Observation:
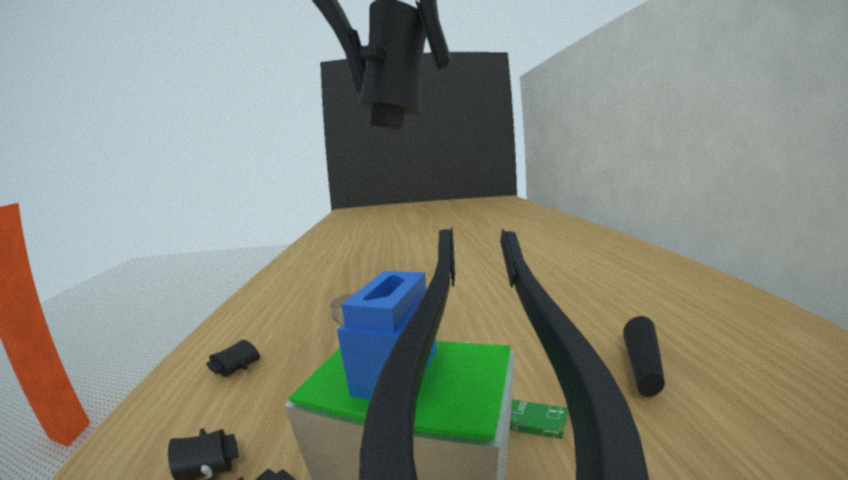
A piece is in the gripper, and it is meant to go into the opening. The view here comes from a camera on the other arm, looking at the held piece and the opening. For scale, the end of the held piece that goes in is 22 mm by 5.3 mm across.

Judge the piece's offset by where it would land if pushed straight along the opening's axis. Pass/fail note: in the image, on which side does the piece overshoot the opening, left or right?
Right

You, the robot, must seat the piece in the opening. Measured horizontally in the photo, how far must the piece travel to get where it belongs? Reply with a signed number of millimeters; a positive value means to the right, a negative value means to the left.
-5.6 mm

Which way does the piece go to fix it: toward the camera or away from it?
Toward the camera, 14.1 mm.

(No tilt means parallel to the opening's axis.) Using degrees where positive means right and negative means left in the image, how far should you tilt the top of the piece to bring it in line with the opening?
-8.8°

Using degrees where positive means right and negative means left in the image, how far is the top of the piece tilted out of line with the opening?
8.8°

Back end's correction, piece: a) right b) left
b

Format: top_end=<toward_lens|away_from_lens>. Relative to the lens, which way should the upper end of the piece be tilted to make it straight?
top_end=away_from_lens
